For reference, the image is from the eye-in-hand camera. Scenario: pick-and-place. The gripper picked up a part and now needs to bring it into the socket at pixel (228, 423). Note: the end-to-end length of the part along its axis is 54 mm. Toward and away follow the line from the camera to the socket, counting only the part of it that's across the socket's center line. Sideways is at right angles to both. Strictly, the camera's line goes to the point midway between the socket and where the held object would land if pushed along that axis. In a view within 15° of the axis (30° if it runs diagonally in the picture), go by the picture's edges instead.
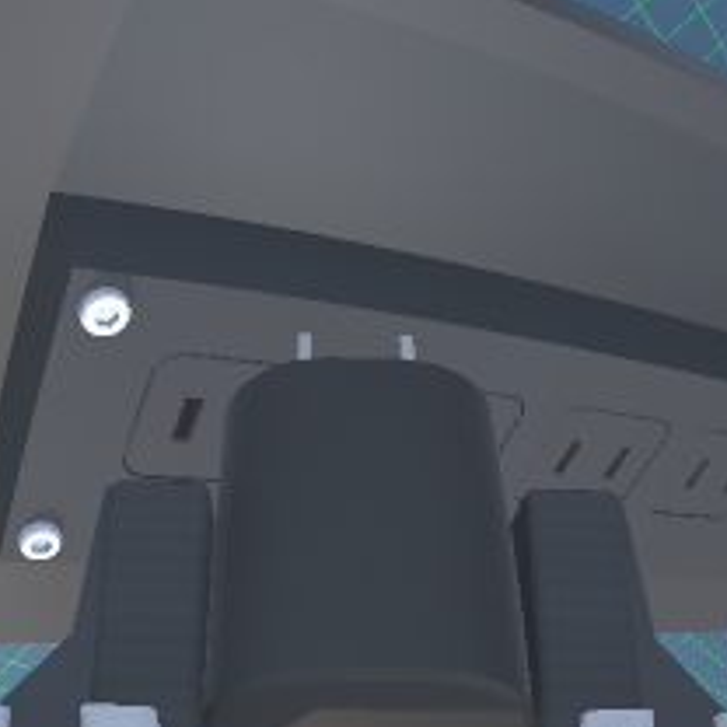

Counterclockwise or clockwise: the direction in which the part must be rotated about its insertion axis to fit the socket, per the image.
clockwise

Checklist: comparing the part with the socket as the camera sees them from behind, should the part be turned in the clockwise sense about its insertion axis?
Yes

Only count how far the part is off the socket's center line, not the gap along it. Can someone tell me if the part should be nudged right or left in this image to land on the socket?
It should be nudged left.

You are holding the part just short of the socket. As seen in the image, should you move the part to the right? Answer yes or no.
No

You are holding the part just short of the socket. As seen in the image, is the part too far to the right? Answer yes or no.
Yes

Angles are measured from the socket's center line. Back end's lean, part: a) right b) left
b

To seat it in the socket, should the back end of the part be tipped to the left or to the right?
right

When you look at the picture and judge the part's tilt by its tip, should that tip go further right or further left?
The tip should go further left.

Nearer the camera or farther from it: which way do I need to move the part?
Farther from it.

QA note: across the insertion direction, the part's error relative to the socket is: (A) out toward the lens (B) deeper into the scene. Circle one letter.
A

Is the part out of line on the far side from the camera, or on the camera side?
On the camera side, 13.7 mm.
